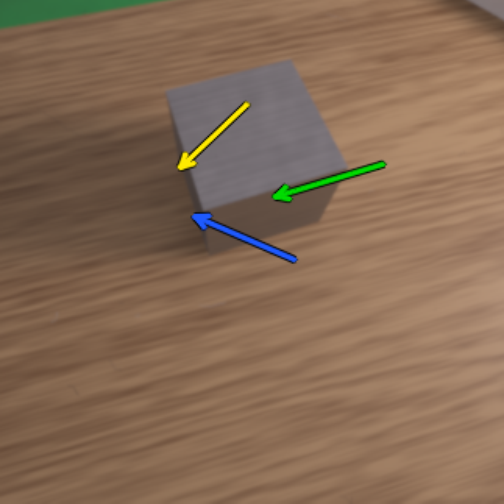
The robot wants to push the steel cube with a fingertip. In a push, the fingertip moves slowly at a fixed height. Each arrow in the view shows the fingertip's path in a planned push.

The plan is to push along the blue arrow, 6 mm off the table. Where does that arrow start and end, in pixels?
From (294, 259) to (195, 216)

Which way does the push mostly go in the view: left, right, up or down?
left

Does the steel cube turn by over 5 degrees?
Yes
